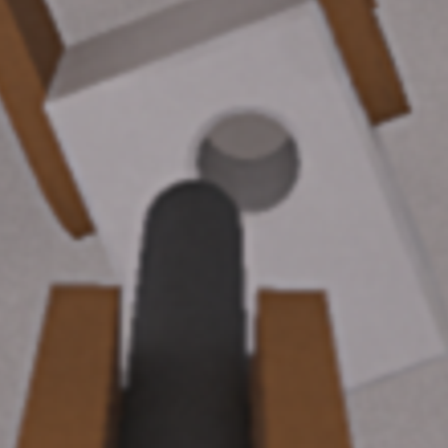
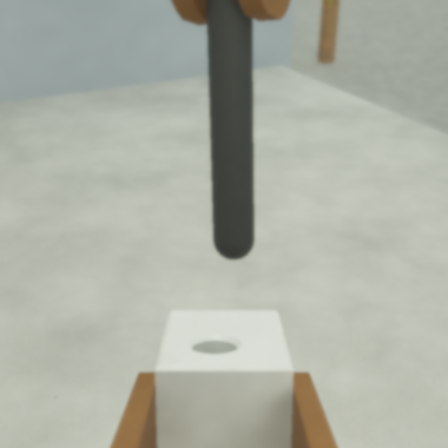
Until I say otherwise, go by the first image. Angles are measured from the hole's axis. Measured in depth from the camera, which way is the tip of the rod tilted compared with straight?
Away from the camera
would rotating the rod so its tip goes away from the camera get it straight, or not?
no
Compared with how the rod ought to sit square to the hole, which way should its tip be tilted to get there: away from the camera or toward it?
Toward it
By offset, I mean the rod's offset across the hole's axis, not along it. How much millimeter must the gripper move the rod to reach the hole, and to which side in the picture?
3.5 mm to the right
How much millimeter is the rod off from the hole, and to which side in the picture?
3.5 mm to the left
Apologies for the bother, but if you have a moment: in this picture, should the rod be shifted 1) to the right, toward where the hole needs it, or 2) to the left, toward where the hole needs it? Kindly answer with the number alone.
1
